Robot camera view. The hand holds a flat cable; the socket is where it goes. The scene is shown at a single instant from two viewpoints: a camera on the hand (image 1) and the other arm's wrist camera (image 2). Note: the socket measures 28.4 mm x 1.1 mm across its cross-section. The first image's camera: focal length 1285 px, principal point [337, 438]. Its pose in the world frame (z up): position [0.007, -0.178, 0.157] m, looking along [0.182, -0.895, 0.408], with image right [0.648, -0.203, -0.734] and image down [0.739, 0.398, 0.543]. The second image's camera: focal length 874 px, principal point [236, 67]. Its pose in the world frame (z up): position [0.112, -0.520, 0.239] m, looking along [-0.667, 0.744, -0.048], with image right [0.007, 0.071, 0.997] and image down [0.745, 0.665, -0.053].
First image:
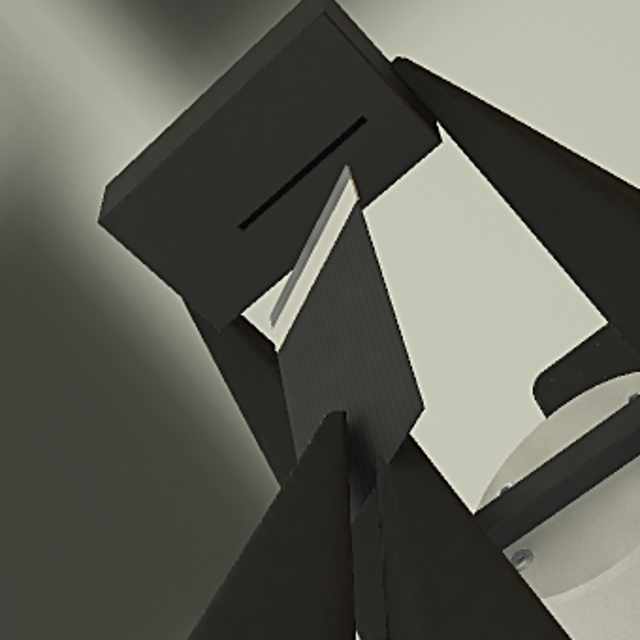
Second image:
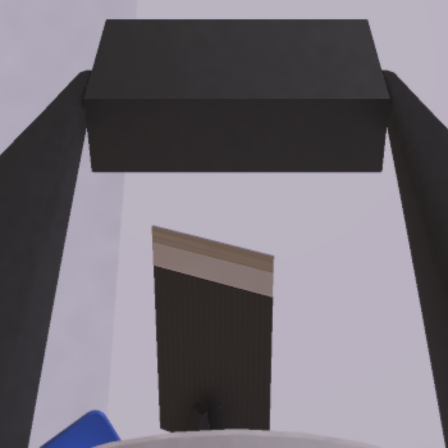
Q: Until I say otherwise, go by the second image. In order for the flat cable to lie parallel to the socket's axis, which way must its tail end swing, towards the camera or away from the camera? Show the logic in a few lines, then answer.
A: Leading end at [211, 240]
30 mm back along its center line: [212, 355]
If it were straight, that would be at [213, 342]
The difference has a component of 13.7 px towards the camera
At about 3.53 px/mm, that's 13.7 / 3.53 = 3.9 mm
Its tail end leans asin(3.9 / 30) = 7° that way, so its leading end points away from the camera
Answer: away
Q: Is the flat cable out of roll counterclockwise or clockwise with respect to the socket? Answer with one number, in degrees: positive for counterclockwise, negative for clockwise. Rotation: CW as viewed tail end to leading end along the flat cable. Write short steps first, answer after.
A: Across its leading end, its midline runs from [155, 226] to [270, 255]
Matched to the socket, that would run from [148, 240] to [274, 240]
So it's rolled about 23° counterclockwise
Answer: 23
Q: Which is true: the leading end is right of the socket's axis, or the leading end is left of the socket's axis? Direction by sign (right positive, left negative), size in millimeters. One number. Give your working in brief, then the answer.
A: Leading end at [211, 240], socket at [210, 135]
Gap along the axis ≈ 26.5 mm
Pushed straight in, it lands at [209, 135]
Its miss has a component of 0.8 px left
Scale that way ≈ 5.22 px/mm
Offset = 0.8 / 5.22 = 0.2 mm
Answer: -0.2
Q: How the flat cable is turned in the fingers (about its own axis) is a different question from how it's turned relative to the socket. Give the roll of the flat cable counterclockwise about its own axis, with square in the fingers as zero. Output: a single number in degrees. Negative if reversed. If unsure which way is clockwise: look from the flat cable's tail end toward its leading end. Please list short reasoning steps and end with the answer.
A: Across its leading end, its midline runs from [155, 226] to [270, 255]
Square in the fingers, that would run from [175, 213] to [251, 270]
So it's rolled about 29° clockwise
Answer: -29
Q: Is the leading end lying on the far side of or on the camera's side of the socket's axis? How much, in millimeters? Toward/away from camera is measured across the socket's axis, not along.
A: far side, 0.2 mm
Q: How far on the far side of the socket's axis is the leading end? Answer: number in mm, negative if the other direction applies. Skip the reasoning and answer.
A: 0.2
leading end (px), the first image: [307, 243]
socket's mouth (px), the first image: [301, 175]
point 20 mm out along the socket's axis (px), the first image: [306, 226]
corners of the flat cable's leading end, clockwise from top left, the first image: [343, 169], [346, 170], [274, 312], [271, 311]
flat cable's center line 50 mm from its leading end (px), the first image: [360, 458]
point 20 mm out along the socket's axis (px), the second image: [211, 216]
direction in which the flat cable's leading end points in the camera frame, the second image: [0.00, -0.92, -0.39]
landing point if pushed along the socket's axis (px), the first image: [302, 174]
